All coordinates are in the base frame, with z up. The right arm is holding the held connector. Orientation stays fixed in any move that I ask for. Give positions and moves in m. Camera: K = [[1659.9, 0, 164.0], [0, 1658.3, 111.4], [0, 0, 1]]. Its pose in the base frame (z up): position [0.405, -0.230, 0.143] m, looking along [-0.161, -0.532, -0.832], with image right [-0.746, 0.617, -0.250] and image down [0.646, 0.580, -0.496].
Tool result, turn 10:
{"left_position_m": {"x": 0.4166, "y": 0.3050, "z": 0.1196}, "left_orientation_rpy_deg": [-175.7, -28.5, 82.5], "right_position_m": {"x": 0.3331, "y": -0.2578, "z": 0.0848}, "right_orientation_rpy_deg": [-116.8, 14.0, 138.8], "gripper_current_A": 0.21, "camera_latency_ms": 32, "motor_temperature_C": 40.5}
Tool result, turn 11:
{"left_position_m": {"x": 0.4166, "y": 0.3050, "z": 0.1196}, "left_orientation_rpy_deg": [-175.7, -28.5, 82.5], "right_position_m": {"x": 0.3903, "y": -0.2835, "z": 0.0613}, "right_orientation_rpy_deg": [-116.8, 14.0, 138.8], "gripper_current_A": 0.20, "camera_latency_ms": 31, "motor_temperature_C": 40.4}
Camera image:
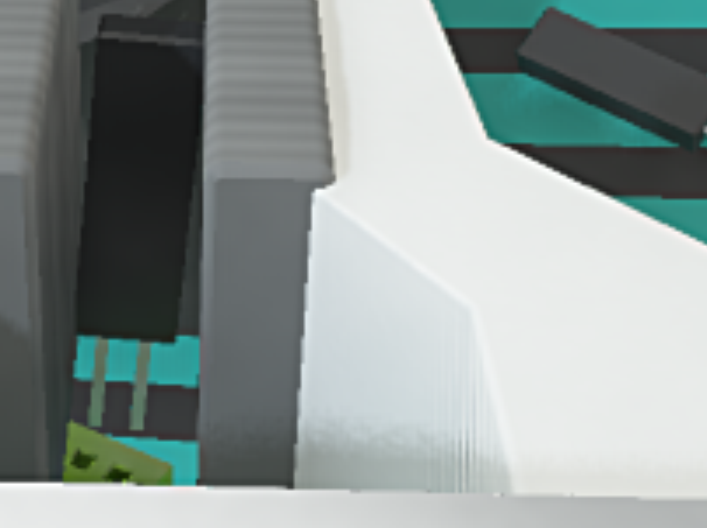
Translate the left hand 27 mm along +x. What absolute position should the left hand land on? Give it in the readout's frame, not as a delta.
{"x": 0.4436, "y": 0.3050, "z": 0.1196}

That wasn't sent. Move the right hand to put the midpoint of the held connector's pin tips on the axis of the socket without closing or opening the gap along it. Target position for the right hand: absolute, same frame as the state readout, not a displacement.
{"x": 0.3918, "y": -0.2829, "z": 0.0622}
